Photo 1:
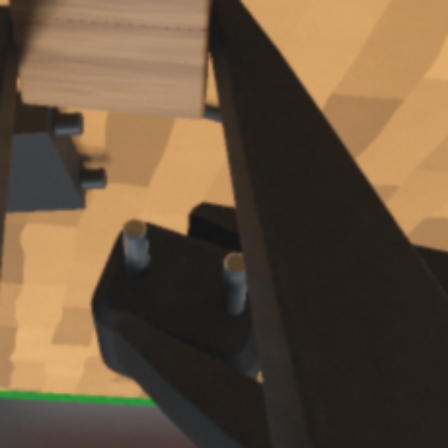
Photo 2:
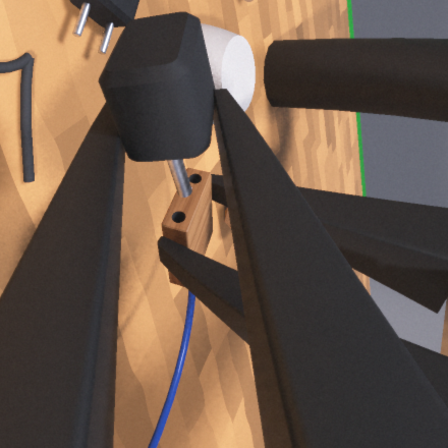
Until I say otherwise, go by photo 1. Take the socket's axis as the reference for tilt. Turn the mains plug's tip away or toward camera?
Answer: away
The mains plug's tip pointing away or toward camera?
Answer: toward
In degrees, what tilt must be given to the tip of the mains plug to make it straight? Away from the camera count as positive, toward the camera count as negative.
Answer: +9°
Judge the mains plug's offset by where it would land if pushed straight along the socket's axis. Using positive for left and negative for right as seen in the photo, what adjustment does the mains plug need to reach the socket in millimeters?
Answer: +11.5 mm
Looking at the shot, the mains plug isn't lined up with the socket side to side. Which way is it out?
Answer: Right
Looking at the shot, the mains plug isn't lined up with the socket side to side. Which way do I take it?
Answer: Left
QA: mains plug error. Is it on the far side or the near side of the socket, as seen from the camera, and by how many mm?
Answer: Near side, 8.2 mm
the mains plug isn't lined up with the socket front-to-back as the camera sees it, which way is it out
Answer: forward, toward the camera
